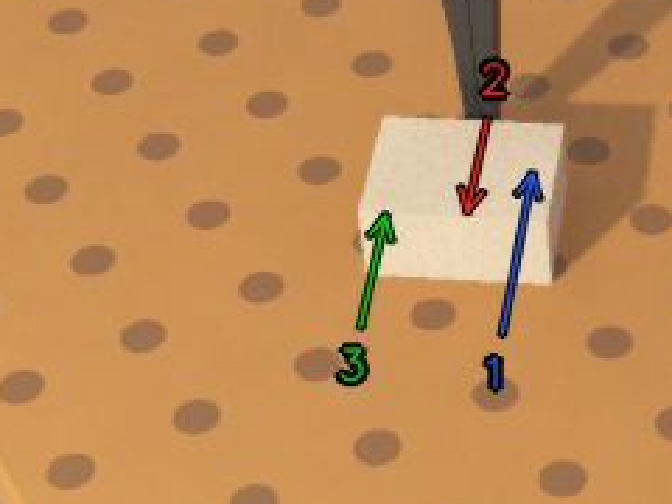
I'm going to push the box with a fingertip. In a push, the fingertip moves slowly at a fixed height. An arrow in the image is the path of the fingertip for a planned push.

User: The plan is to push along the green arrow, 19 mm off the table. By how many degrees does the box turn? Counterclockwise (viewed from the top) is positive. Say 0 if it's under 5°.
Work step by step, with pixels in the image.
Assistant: The push goes from (360, 326) to (385, 215).
In the image, it goes mostly up.
The center of mass is at (465, 199). Projected to the push's height, it's at (465, 190).
The push's line passes left of the center of mass.
Pushing up, left of the center of mass, turns it clockwise.
Answer: -17
